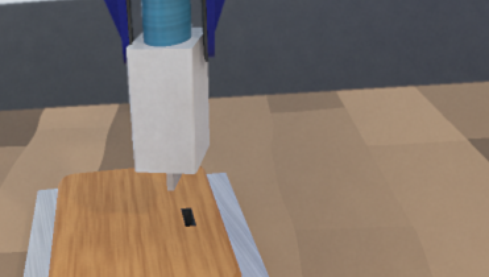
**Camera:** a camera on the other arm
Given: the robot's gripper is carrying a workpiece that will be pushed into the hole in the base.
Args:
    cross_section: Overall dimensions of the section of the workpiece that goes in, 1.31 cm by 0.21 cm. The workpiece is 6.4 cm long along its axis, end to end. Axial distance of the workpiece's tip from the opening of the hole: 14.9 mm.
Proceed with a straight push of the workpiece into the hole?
Not yet. Roll the workpiece 17° counterclockwise, as seen from its top. Move the workpiece 4 mm right and 5 mm farther from the camera. Then guide it straight in.
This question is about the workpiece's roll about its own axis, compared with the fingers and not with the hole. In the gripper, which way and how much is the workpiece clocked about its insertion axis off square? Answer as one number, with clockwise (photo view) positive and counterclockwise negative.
13°
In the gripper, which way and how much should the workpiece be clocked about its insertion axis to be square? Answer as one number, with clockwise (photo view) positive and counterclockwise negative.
-13°
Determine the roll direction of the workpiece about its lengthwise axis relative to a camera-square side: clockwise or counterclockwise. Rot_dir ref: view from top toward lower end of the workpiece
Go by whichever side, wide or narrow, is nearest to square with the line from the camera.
Clockwise
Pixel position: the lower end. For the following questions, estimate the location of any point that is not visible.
[174, 182]
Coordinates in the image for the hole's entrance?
[188, 217]
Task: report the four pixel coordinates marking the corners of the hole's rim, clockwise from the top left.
[181, 208], [190, 207], [195, 225], [185, 226]
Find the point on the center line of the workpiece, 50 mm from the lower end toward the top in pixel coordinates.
[167, 28]
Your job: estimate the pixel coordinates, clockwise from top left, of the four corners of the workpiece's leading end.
[175, 175], [181, 175], [173, 190], [167, 190]
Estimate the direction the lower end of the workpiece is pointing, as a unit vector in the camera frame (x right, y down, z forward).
[0.08, 0.90, 0.44]
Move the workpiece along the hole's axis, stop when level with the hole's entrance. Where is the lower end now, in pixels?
[177, 223]
